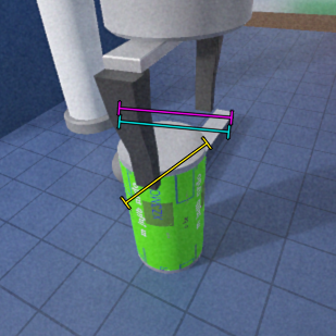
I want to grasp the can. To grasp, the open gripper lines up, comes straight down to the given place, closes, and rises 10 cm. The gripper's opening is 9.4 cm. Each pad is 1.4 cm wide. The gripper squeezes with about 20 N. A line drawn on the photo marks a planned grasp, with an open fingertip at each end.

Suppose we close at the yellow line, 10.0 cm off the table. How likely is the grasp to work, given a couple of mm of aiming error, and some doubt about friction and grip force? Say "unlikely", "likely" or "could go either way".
likely
